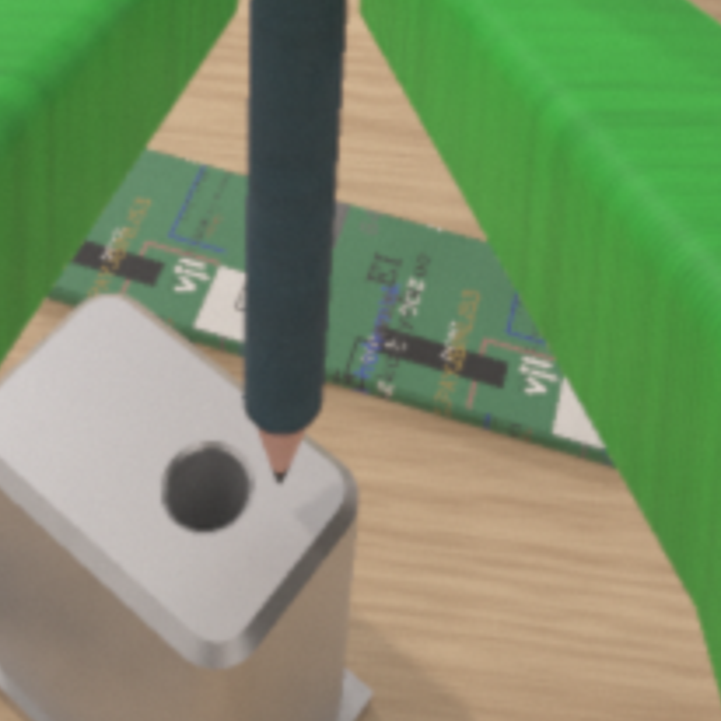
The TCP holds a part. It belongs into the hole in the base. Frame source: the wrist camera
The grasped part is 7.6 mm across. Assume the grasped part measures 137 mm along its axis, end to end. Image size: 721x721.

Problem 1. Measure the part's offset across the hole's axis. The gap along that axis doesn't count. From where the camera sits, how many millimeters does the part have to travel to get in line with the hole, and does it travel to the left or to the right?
7.1 mm, to the left

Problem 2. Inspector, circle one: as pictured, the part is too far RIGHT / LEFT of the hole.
Right

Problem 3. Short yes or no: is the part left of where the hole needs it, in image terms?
No

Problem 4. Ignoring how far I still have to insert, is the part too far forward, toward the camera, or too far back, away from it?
It's too far forward.

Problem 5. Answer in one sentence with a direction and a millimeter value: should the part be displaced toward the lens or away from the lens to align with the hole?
It should be displaced 2.6 mm away from the lens.
